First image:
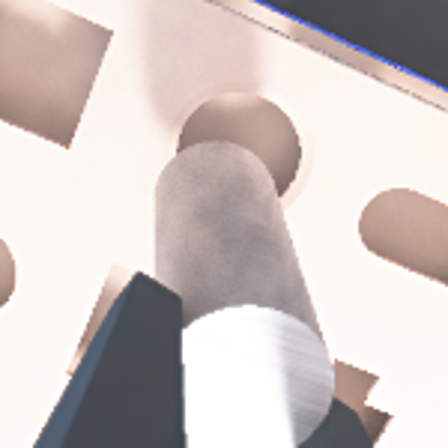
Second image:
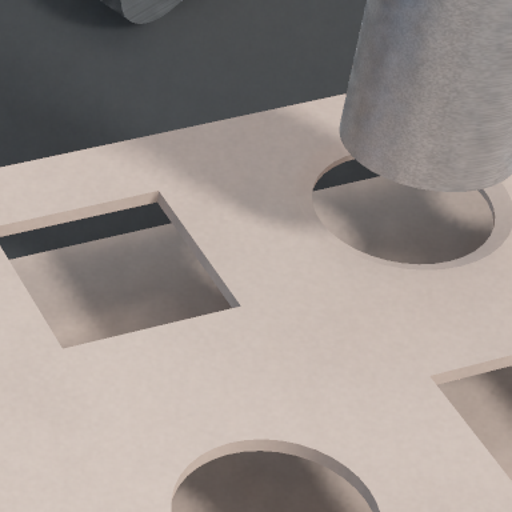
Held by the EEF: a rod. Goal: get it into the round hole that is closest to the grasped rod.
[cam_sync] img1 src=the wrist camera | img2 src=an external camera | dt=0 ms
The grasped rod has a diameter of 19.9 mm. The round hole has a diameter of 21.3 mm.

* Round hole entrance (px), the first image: (238,156)
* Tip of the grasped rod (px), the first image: (214,201)
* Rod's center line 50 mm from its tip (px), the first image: (237,336)
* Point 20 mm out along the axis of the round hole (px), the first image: (238,198)
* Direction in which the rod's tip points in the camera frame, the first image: [-0.07, -0.48, 0.87]
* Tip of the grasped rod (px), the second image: (428,141)
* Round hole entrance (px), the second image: (404,199)
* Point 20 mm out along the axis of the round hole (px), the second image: (437,59)
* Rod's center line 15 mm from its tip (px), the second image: (458,23)
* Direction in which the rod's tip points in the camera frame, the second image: [-0.04, 0.78, 0.63]
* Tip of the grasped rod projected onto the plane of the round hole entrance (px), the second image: (408,227)
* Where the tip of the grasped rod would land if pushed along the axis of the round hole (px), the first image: (216,175)
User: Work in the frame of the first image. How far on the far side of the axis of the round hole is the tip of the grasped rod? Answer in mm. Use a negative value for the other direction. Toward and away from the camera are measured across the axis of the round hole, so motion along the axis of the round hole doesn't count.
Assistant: 3.5
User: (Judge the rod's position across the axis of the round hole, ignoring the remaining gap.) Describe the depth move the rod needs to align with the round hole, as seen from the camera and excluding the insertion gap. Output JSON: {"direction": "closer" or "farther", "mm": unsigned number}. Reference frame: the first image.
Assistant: {"direction": "closer", "mm": 3.5}
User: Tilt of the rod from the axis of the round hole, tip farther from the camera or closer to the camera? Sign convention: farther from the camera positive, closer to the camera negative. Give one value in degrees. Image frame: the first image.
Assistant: 2.0
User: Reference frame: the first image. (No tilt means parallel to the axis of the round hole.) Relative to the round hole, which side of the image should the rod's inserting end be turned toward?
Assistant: Right
